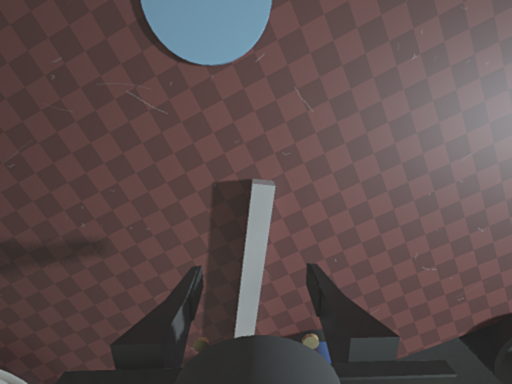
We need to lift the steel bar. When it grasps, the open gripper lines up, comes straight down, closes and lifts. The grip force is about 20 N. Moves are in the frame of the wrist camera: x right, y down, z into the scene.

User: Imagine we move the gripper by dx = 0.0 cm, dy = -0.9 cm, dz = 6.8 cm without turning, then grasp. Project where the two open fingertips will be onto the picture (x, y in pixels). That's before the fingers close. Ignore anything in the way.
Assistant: [219, 239] and [290, 237]

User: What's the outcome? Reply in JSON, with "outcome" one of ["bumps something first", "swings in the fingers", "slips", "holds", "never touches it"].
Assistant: {"outcome": "holds"}

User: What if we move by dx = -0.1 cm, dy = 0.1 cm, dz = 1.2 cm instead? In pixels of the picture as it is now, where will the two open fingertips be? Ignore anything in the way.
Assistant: [205, 270] and [301, 268]

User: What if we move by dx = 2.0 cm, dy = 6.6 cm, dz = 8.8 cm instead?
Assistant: [243, 315] and [308, 313]

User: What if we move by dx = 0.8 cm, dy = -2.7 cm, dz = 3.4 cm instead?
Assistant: [223, 223] and [307, 221]
